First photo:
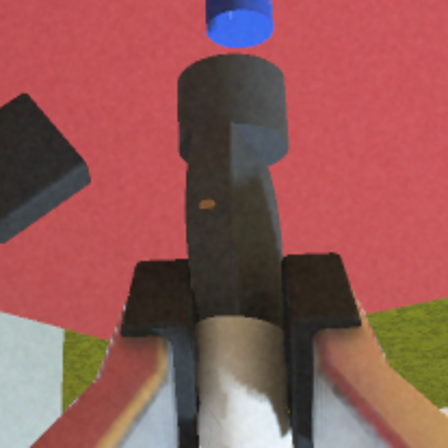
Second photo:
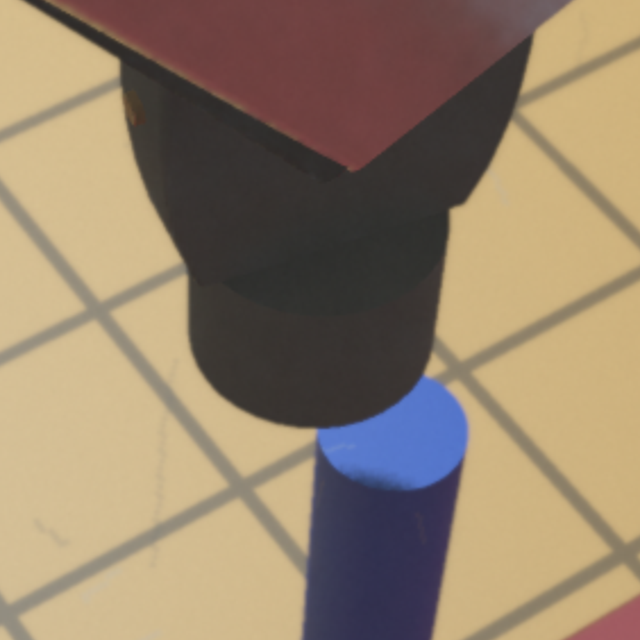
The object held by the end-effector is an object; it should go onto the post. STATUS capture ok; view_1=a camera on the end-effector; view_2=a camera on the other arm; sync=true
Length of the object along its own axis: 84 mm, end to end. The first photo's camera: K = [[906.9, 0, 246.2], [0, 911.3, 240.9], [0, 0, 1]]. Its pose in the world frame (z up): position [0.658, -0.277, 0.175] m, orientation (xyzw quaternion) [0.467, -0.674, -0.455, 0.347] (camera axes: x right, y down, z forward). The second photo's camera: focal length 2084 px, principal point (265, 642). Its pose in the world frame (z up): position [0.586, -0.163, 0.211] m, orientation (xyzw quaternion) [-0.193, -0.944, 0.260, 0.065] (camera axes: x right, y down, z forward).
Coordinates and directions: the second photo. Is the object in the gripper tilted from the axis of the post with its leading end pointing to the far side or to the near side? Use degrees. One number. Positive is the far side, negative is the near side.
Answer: 0

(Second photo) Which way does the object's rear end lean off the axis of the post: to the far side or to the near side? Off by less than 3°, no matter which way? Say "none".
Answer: none

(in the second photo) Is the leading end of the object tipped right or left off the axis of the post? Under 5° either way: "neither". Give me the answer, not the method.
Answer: neither

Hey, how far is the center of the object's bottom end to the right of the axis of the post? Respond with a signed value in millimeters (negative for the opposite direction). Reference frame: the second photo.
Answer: -6

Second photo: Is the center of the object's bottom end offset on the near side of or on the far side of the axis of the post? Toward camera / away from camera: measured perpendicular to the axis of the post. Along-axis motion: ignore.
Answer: near side
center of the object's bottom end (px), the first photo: (231, 81)
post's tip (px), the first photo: (240, 29)
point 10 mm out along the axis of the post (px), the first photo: (242, 85)
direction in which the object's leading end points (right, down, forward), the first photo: [-0.04, -0.94, 0.35]
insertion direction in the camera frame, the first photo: [-0.04, -0.94, 0.35]
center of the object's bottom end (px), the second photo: (310, 333)
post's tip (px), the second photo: (392, 428)
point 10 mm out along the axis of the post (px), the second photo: (404, 336)
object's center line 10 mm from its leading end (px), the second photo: (317, 226)
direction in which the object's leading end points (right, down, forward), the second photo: [-0.02, 0.52, 0.86]
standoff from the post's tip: 13 mm
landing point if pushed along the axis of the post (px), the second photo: (302, 453)
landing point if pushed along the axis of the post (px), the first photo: (227, 5)

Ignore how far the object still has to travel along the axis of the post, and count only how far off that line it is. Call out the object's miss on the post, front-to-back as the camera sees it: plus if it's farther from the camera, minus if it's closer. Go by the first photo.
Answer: -7 mm
